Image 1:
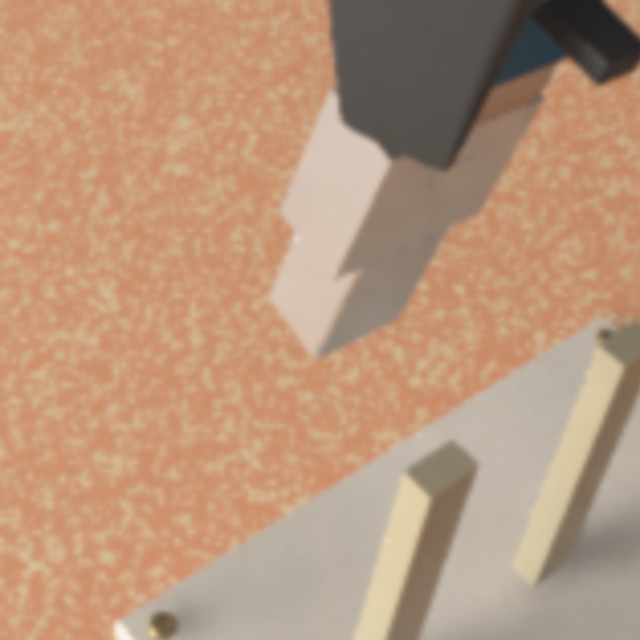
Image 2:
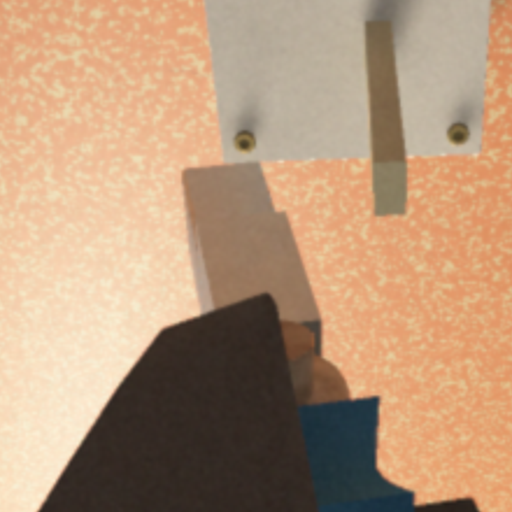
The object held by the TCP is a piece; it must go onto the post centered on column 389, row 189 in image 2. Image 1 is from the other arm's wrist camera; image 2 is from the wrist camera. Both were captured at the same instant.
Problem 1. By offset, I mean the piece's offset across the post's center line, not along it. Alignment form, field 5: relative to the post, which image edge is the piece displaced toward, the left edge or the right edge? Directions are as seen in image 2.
Left edge
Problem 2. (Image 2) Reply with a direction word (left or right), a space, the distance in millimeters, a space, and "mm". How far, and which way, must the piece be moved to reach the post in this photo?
right 27.5 mm
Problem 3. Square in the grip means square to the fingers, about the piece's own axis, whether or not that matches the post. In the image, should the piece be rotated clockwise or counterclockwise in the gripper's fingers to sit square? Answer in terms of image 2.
counterclockwise
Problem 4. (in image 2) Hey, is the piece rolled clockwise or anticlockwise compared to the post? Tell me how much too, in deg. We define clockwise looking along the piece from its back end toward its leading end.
2.5 degrees clockwise
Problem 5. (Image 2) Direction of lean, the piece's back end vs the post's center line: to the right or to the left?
Right
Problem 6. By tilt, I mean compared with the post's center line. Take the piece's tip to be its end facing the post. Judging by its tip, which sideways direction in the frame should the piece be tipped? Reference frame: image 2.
Right
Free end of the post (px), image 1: (442, 467)
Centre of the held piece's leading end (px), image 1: (334, 307)
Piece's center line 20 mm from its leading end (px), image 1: (373, 228)
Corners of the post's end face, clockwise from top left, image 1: (403, 470), (452, 438), (480, 465), (431, 498)
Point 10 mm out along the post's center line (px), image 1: (456, 421)
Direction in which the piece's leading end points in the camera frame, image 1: [-0.28, 0.68, 0.68]
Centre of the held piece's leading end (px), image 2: (224, 211)
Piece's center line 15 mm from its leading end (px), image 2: (237, 262)
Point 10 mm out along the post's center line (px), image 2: (392, 221)
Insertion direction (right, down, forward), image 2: [0.00, -0.68, 0.74]
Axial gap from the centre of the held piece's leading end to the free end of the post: 7.9 mm
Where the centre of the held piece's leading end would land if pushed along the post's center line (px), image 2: (227, 186)
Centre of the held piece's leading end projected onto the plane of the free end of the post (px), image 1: (326, 343)
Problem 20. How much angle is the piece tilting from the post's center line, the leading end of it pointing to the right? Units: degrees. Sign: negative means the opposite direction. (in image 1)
-9.0
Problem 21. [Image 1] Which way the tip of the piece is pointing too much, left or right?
It points too much to the left.
